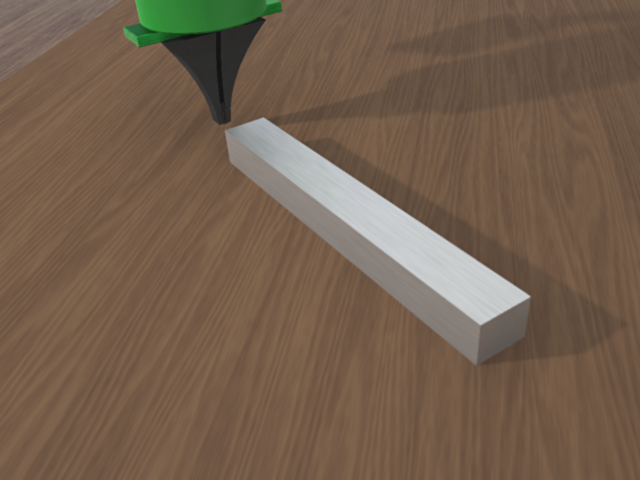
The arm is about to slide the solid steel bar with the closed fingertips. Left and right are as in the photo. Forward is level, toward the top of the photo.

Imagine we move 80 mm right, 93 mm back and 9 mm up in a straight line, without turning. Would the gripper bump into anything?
Yes.
